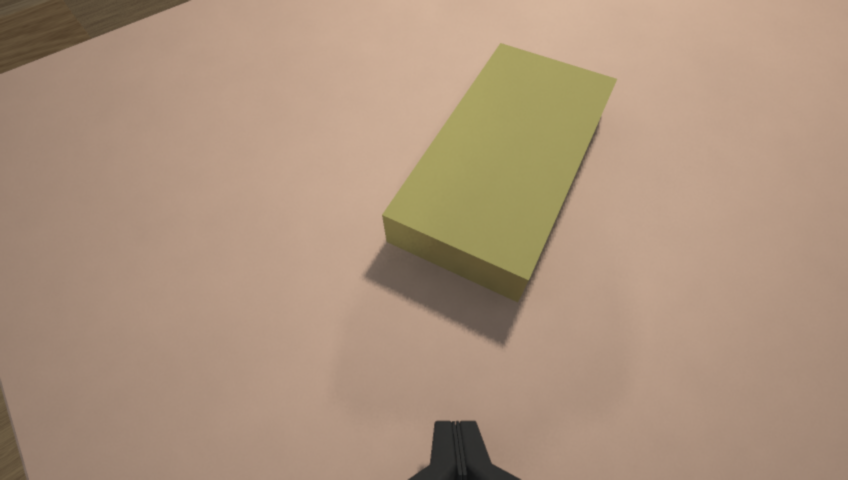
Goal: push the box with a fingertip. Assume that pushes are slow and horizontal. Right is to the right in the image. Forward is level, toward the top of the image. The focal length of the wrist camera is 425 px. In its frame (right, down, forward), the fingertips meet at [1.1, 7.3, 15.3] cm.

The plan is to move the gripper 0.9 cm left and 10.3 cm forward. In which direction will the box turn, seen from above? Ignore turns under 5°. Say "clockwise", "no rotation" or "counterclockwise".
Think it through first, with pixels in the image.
The push goes from [455, 443] to [429, 207].
In the image, it goes mostly up.
The center of mass is at [508, 156].
The push's line passes left of the center of mass.
Pushing up, left of the center of mass, turns it clockwise.
Answer: clockwise
